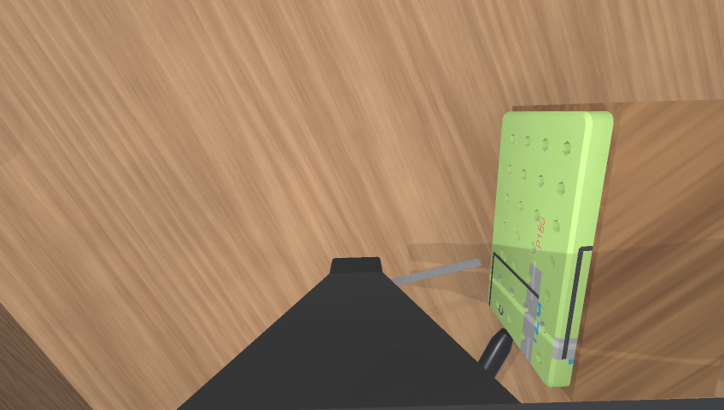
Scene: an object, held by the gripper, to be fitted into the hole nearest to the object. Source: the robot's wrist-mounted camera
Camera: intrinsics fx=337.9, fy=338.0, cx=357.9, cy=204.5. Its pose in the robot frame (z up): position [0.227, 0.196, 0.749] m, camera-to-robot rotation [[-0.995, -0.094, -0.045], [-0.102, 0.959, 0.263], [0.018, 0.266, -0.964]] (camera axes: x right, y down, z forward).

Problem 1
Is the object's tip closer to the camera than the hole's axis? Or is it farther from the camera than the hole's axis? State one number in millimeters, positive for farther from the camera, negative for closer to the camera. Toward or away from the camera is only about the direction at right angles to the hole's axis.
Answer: -1.7
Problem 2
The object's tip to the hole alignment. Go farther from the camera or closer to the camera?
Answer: farther
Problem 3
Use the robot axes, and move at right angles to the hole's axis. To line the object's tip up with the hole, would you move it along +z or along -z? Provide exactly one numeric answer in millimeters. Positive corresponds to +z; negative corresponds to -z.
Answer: -0.8
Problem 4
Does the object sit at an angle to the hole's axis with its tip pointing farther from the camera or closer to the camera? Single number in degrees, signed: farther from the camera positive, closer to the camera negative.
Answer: 2
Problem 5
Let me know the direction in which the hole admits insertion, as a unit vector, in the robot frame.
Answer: [-0.99, -0.13, 0.00]
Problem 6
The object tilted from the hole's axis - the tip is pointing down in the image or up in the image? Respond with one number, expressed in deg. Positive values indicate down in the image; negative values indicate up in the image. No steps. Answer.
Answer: -11
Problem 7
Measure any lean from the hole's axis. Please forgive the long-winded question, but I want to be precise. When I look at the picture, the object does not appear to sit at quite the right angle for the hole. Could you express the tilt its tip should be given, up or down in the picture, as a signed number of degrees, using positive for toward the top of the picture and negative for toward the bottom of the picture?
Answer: -11°
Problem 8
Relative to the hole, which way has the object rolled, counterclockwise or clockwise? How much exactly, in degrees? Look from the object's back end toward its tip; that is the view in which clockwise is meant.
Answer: Hard to tell from this view: somewhere between 40 degrees clockwise and 12 degrees counterclockwise. I'd look again from closer, or from another side.
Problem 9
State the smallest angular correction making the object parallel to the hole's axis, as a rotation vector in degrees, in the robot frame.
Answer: [-1, 6, -9]
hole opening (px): [514, 265]
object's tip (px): [479, 262]
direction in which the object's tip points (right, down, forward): [0.97, -0.21, 0.07]
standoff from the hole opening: 14.4 mm
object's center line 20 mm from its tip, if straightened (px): [428, 263]
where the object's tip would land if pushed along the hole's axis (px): [516, 260]
